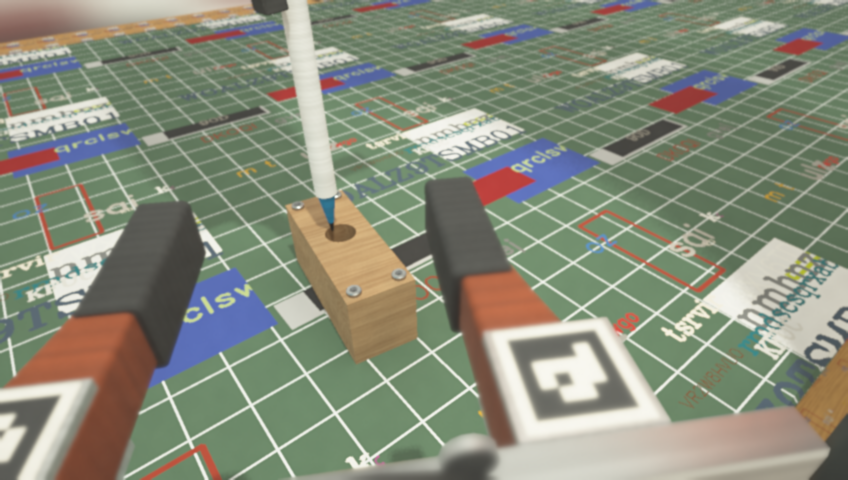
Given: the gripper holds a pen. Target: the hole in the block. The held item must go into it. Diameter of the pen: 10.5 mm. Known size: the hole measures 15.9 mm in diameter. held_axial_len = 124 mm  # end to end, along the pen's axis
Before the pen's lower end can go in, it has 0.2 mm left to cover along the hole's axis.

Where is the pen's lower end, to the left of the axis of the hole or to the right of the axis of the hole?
Left
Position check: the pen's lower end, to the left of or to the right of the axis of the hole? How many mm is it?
Left, 4 mm
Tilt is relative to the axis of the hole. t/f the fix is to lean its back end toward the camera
true
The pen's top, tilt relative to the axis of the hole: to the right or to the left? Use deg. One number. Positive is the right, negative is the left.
-0.8
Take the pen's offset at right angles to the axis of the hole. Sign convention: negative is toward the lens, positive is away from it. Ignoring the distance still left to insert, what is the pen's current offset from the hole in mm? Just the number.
3
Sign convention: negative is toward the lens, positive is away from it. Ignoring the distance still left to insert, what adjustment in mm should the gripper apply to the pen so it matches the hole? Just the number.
-3
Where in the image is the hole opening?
[340, 232]
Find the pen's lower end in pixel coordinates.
[332, 230]
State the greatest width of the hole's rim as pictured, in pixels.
31 px
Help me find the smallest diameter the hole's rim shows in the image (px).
18 px
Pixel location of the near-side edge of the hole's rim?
[342, 241]
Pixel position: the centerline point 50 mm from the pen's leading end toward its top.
[316, 139]
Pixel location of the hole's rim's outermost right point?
[356, 230]
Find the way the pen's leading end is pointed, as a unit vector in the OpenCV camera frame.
[0.04, 0.82, 0.57]
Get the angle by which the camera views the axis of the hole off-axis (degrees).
54.7°
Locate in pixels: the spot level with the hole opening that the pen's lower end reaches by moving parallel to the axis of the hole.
[332, 231]
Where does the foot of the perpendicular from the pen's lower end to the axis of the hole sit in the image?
[340, 232]
